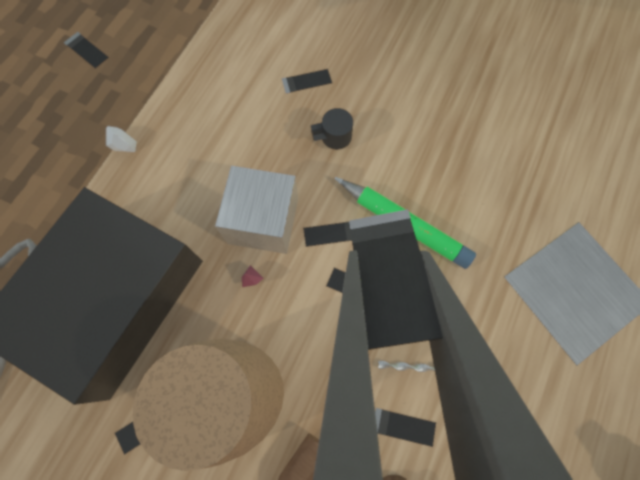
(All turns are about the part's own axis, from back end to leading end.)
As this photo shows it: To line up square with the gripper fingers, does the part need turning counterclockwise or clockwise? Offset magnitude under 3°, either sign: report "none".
Clockwise
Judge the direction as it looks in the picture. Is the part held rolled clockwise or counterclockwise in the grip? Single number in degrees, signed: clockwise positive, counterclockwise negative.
-12
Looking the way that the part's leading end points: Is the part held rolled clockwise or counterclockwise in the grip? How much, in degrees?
Counterclockwise, 12°
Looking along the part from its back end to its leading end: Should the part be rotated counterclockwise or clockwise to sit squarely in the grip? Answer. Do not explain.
Clockwise
